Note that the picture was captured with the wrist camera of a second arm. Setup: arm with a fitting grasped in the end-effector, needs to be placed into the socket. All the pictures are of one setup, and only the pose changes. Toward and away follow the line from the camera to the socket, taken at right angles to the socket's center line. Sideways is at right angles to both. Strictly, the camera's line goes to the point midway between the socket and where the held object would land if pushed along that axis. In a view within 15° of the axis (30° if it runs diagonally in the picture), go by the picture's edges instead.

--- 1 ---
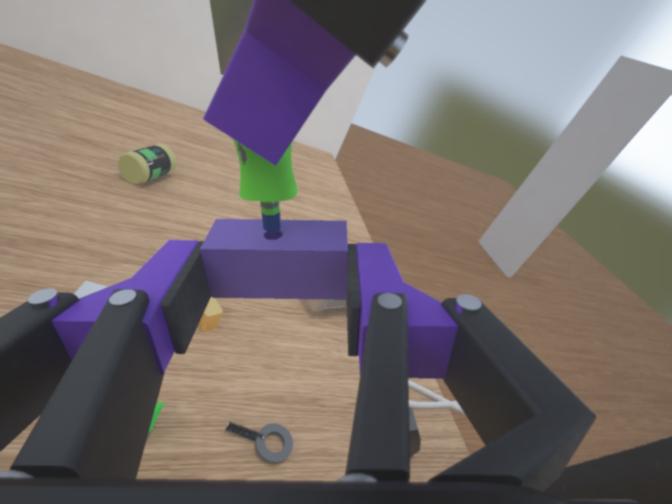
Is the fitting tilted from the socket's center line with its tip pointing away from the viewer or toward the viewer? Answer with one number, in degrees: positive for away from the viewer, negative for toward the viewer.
0

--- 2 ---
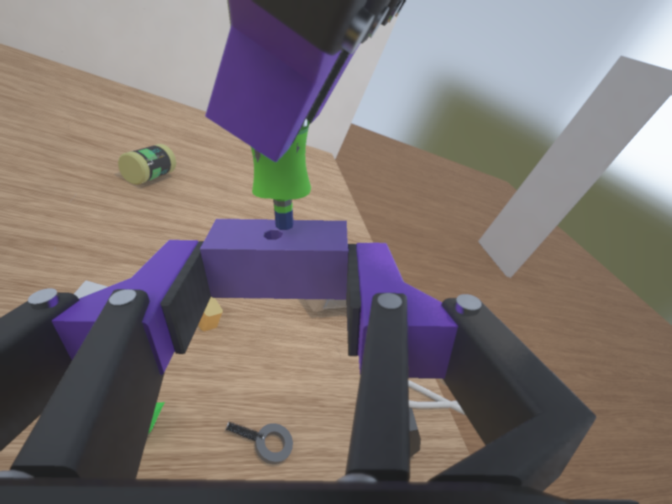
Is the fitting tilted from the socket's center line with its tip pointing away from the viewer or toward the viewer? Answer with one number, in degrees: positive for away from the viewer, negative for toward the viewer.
0

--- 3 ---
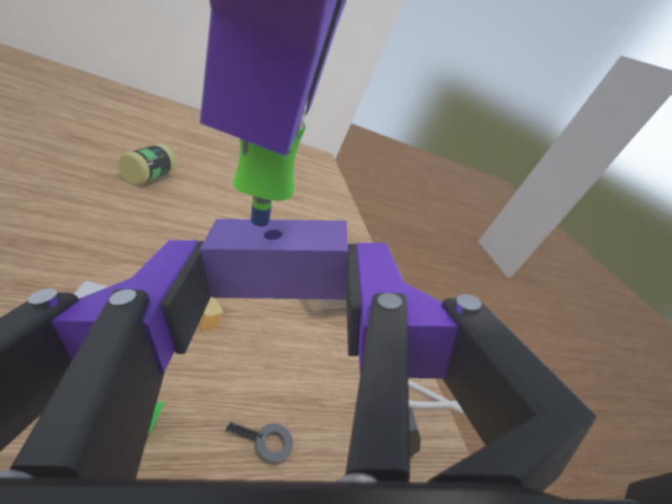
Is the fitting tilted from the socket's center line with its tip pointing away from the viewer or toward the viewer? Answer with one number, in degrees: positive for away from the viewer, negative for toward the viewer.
+7

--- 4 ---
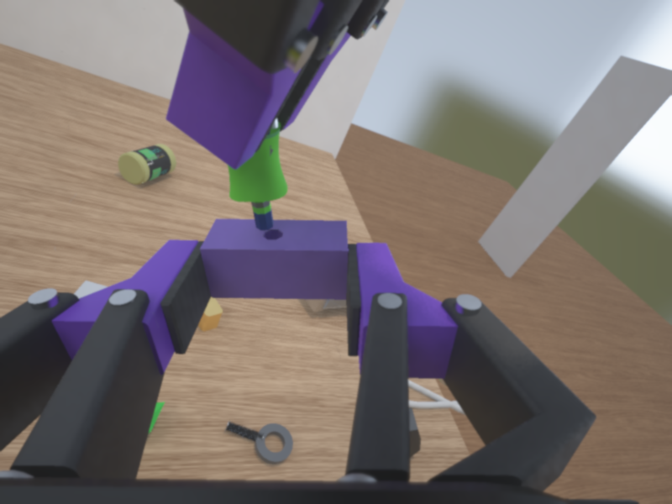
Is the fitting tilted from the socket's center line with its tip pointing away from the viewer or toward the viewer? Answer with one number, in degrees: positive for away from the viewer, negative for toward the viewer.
+3

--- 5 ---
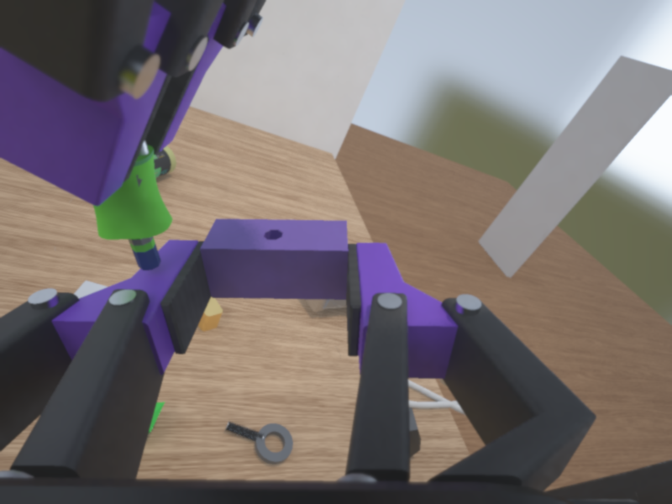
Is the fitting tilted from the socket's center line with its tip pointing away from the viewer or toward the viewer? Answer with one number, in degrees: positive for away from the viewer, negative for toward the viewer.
0

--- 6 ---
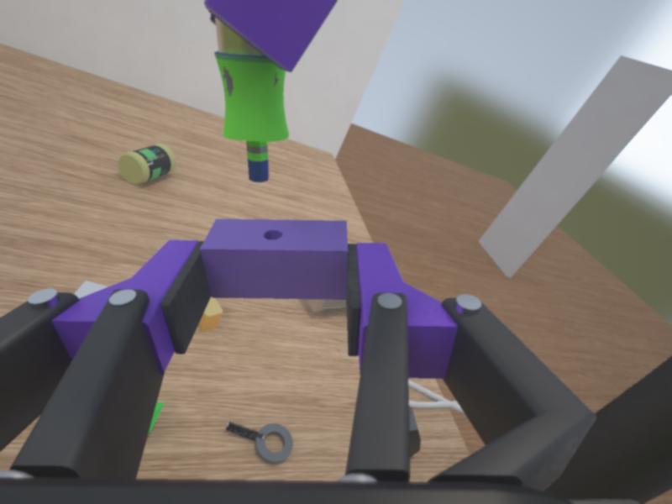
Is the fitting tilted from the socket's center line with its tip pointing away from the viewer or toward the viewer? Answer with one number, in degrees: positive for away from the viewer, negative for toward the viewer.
-2

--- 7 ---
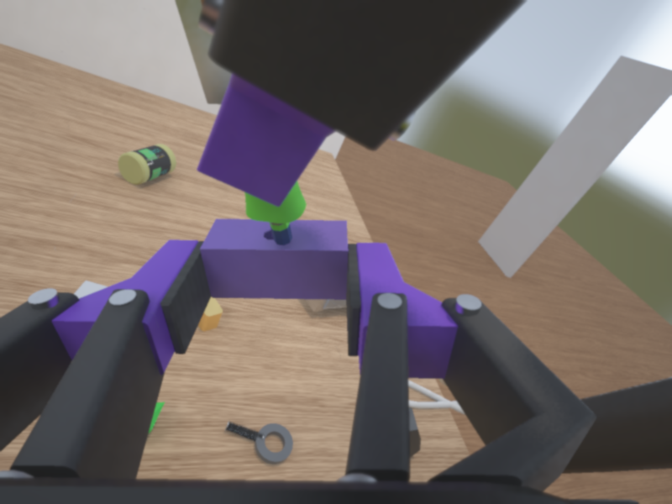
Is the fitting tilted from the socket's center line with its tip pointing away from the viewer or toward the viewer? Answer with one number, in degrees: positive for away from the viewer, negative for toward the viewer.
+9

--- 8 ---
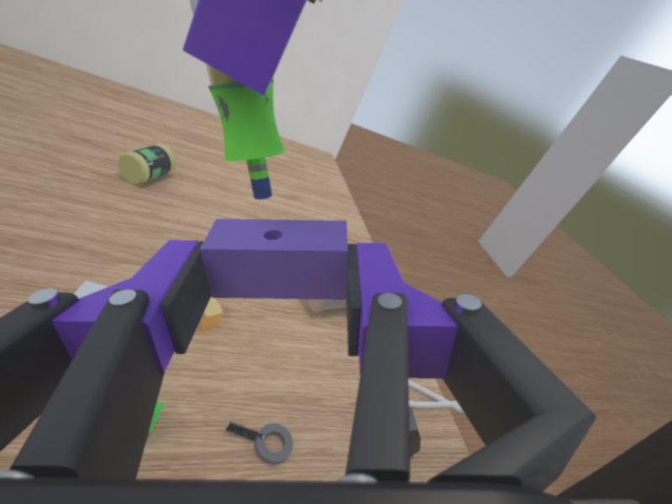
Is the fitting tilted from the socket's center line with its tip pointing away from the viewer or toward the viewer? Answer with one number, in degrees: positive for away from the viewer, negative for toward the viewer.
-10
